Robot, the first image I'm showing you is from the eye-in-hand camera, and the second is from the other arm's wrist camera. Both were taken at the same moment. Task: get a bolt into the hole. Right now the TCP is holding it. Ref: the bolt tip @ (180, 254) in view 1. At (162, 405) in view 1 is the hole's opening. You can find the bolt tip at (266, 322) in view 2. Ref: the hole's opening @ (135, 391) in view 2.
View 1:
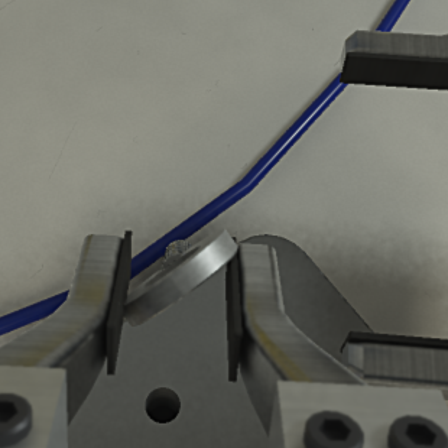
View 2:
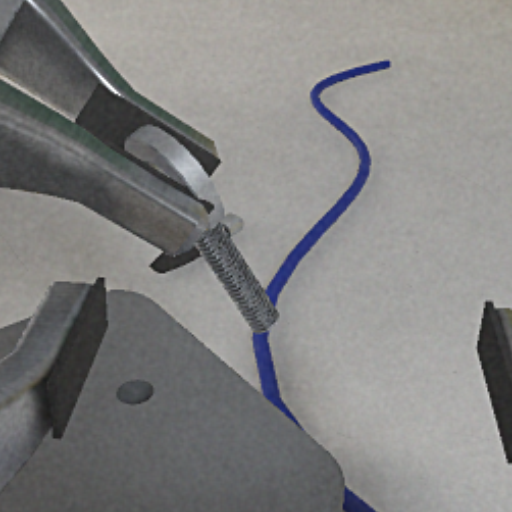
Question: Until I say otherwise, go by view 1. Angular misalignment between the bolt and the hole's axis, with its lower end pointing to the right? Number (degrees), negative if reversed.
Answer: +1
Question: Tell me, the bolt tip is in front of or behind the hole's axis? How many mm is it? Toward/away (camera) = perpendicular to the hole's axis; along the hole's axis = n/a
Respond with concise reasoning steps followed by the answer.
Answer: View 1: lower end at (180, 254), hole at (162, 405)
View 2: lower end at (266, 322), hole at (135, 391)
Let g be the gap along the axis, d the offset away from view 1's camera, and s the offset to the right in view 1
s ≈ 2.0 mm
In view 1 it looks 28.3 mm out along the axis: 0.2 g + 0.98 d - 0.03 s = 28.3
In view 2 it looks 9.5 mm out along the axis: 0.76 g - 0.12 d - 0.64 s = 9.5
Solving: g = 18.2 mm, d = 25.2 mm
=> behind, 25.2 mm
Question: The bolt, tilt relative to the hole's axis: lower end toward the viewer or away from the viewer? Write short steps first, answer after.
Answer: Lower end at (180, 254)
30 mm back along its center line: (178, 274)
If it were straight, that would be at (185, 181)
The difference has a component of 83.8 px toward the viewer
At about 5.76 px/mm, that's 83.8 / 5.76 = 14.5 mm
Its back end leans asin(14.5 / 30) = 29° that way, so its lower end points away from the viewer
=> away
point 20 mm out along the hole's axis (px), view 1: (163, 381)
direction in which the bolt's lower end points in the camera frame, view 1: [-0.02, -0.02, 1.00]
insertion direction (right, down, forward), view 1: [-0.05, 0.47, 0.88]
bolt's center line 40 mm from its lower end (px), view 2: (148, 144)
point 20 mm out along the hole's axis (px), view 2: (128, 308)
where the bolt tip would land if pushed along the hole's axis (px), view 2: (264, 399)
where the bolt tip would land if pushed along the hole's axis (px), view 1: (178, 287)
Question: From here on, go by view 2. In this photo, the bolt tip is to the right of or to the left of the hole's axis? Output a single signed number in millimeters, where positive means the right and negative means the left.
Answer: +24.8
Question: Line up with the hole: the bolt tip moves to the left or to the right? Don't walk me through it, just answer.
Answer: left
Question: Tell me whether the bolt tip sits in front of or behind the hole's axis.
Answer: in front
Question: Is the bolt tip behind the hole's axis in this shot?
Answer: no
